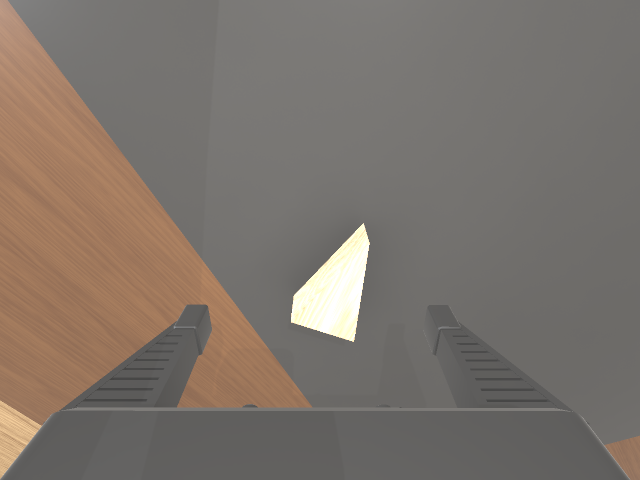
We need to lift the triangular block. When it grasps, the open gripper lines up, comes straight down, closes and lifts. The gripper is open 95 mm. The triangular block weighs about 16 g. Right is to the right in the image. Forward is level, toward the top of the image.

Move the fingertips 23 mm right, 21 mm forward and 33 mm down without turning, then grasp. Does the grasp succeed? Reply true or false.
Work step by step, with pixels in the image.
Open fingertips: (269, 241) and (457, 242)
Their height above the table: 16 mm
Way in: clear.
The fingers overlap it by 8 mm from their tips.
Width at the pads: 7 mm
Once gripped, the pads press on it about 20° from head-on.
Weight: about 16 g
Center of mass: (336, 291), 34 mm horizontally from the middle of where it's gripped
The pads can hold that.
Answer: true

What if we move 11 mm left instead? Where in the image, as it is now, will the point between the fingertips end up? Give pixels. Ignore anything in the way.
(292, 318)
